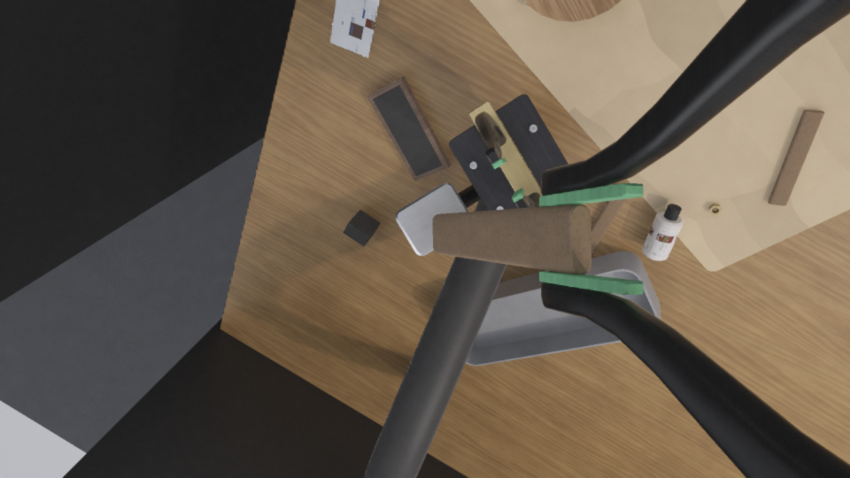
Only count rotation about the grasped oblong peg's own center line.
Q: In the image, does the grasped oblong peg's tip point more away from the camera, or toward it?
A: away

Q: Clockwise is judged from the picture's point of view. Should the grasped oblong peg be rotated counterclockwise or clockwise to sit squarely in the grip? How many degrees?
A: 2° clockwise

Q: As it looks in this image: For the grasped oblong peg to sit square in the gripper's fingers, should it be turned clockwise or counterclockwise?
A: clockwise

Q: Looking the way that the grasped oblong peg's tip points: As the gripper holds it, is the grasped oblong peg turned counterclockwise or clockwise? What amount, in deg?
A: 2° counterclockwise

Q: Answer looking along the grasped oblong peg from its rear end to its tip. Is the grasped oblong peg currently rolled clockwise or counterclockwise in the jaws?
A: counterclockwise
